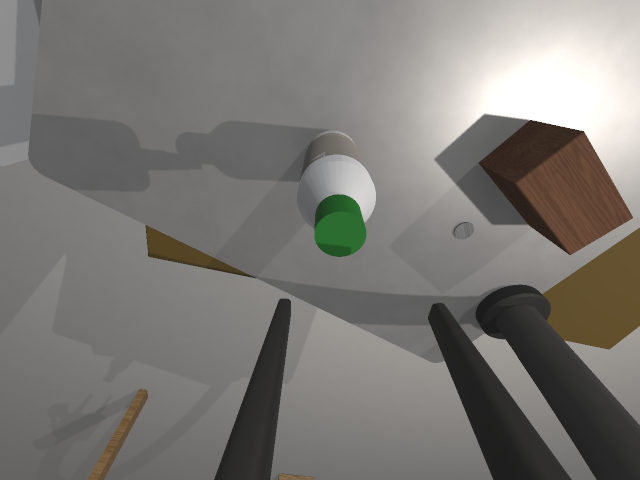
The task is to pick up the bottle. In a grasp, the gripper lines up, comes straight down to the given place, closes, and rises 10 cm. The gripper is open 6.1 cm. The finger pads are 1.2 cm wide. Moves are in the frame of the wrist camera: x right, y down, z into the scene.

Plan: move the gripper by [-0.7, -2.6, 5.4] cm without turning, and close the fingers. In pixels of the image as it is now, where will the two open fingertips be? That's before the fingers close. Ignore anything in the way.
[289, 245] and [384, 248]

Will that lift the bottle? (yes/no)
no
